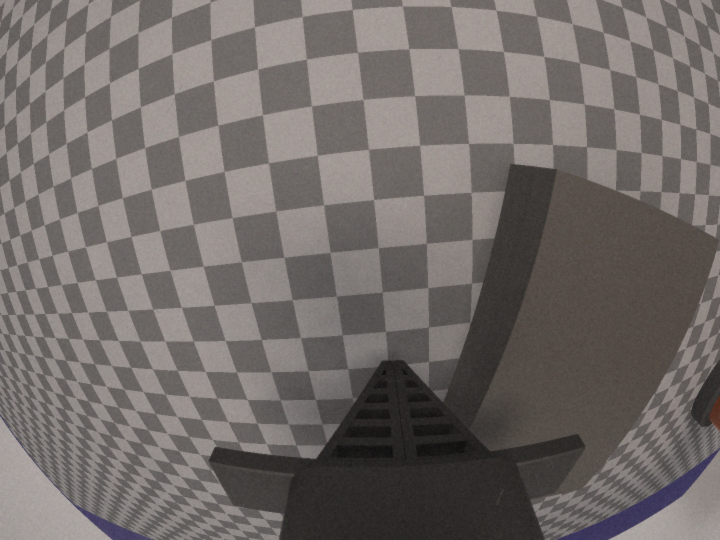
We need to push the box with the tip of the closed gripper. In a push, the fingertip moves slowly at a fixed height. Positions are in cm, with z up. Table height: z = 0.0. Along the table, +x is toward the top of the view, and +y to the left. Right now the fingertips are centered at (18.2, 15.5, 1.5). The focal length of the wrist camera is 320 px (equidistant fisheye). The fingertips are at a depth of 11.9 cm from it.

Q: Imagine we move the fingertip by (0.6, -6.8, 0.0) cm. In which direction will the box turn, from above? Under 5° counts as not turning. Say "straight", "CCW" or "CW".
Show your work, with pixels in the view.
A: The push goes from (392, 369) to (550, 349).
In the view, it goes mostly right.
The center of mass is at (572, 377).
The push's line passes above the center of mass.
Pushing right, above the center of mass, turns it clockwise.
Answer: CW
